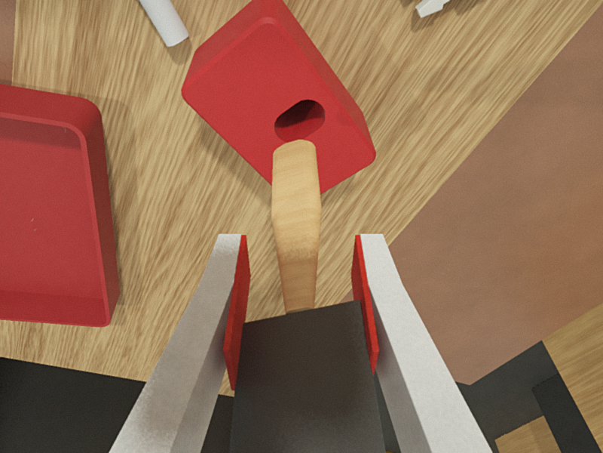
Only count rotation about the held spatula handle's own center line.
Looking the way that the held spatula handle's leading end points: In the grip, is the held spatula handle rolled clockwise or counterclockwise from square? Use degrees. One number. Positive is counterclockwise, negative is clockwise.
16.8

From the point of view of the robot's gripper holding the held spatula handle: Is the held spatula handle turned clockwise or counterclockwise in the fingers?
counterclockwise
